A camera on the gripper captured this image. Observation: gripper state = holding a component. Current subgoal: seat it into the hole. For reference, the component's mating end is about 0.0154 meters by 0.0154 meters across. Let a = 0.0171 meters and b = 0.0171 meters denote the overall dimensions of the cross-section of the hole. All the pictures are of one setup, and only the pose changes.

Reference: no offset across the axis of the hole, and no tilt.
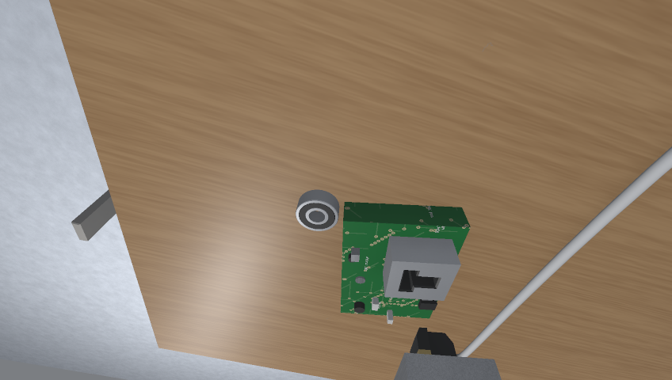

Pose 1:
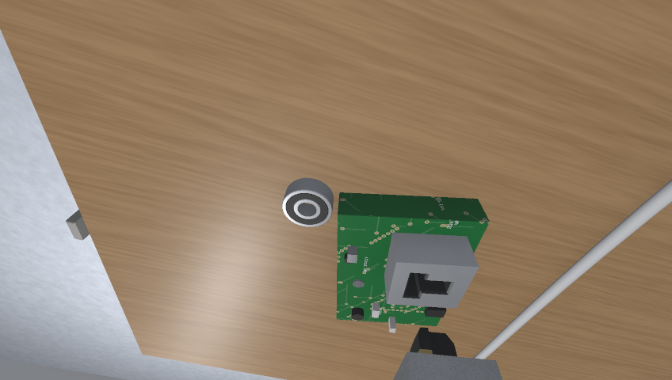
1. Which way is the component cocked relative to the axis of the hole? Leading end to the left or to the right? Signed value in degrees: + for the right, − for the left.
0
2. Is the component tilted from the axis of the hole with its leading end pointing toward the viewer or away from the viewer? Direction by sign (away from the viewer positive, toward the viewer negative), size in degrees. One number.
0
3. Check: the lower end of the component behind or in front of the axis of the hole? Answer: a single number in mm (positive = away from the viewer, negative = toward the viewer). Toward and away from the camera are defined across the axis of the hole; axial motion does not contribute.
17.0
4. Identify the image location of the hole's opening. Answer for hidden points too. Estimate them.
(428, 287)
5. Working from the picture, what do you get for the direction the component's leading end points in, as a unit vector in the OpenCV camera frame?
[0.07, -0.62, 0.78]

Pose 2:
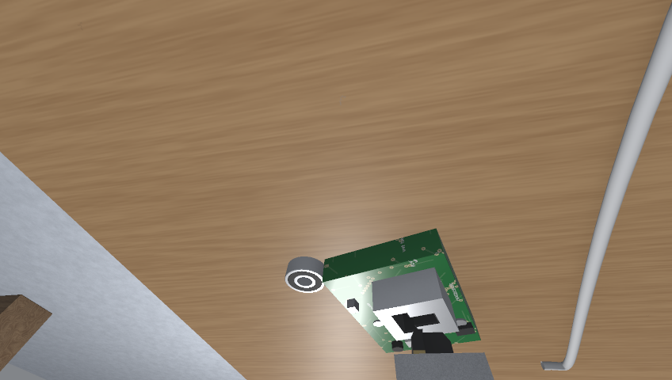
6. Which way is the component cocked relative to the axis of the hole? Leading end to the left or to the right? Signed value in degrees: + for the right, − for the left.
-1
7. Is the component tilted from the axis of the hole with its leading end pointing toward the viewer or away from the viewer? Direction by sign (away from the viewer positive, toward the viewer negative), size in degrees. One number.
2
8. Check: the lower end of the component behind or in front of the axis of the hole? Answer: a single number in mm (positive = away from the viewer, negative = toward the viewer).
-5.4
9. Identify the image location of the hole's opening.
(417, 321)
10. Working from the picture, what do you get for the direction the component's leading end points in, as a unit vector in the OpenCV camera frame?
[0.06, -0.59, 0.81]

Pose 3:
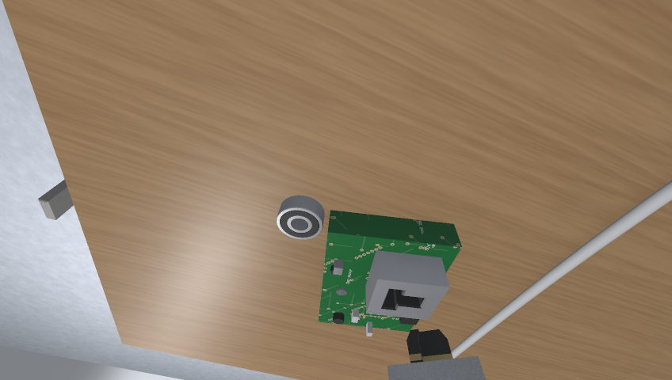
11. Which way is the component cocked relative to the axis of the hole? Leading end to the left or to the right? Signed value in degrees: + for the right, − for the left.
-4
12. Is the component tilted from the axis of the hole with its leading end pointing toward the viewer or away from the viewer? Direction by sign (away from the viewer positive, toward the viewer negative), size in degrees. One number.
-4
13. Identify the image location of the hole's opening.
(404, 301)
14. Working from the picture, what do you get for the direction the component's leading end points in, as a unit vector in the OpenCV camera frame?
[-0.01, -0.68, 0.73]

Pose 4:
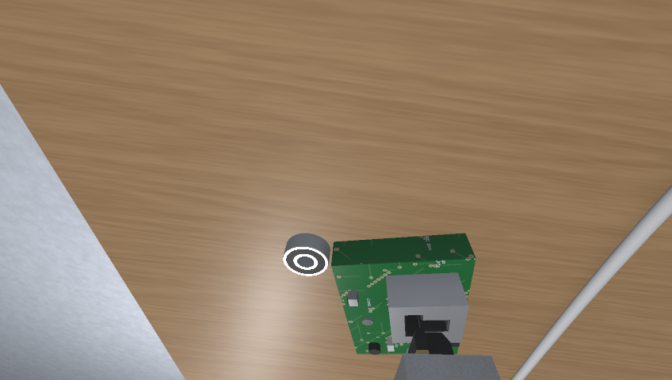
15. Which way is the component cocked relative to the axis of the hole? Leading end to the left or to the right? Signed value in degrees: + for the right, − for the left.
-3
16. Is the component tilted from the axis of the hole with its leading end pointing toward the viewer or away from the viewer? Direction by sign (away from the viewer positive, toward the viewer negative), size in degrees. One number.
-1
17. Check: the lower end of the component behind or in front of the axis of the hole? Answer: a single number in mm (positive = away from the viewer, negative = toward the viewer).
0.4
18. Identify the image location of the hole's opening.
(426, 326)
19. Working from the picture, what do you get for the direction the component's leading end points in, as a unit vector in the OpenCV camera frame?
[0.02, -0.61, 0.80]
